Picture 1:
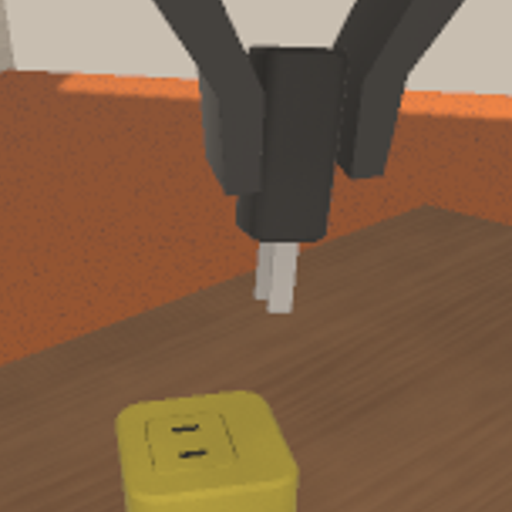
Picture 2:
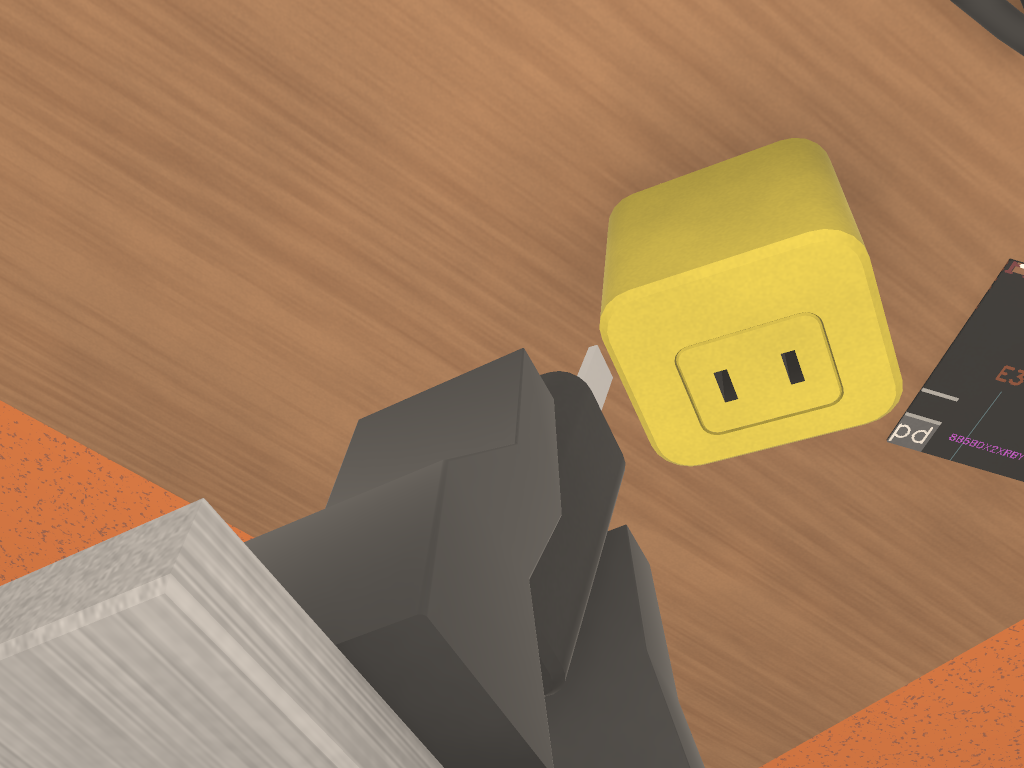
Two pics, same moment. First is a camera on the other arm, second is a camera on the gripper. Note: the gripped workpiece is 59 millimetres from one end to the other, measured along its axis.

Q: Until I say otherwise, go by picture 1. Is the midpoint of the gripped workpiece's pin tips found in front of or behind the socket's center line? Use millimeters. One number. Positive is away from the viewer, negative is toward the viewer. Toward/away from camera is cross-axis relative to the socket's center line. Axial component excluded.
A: 30.6
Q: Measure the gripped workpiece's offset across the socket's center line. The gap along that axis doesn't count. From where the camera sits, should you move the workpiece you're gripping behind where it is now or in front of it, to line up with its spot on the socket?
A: In front
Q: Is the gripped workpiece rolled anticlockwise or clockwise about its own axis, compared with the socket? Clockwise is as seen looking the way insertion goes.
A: Anticlockwise
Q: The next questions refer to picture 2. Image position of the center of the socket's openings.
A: x=759, y=376
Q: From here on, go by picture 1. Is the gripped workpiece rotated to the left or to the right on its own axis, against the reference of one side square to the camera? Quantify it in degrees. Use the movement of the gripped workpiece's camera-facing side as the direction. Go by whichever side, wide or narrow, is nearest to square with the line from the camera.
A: Can't tell exactly from this view: probably between 9 deg right and 37 deg right. I'd look again from closer, or from another side.
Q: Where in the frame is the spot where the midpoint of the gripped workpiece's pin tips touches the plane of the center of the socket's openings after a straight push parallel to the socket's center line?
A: x=270, y=383
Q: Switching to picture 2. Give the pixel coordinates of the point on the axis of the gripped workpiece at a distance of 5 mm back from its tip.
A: x=558, y=387
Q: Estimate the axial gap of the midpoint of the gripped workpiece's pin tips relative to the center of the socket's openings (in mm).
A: 23.5 mm
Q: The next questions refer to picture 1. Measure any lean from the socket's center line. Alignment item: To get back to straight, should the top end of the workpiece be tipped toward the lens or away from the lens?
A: The top end should be tipped 8° toward the lens.
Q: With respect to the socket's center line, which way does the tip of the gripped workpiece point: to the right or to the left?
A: Left
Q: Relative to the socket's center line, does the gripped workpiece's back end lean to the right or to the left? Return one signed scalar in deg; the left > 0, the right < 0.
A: -5
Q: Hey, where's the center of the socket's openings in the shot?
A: x=189, y=441
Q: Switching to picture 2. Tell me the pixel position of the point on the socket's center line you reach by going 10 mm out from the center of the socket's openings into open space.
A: x=764, y=409
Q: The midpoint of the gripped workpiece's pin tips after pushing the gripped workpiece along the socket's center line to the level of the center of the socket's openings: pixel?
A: x=575, y=297
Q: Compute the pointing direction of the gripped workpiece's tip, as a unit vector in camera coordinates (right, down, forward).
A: [0.27, -0.53, 0.81]
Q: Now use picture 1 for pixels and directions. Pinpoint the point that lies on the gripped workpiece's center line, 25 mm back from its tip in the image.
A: x=281, y=206
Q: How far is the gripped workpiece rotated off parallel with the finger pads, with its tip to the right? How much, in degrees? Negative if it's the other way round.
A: -7
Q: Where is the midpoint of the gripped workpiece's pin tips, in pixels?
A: x=272, y=305
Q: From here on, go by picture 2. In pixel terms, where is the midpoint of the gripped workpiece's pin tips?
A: x=566, y=371
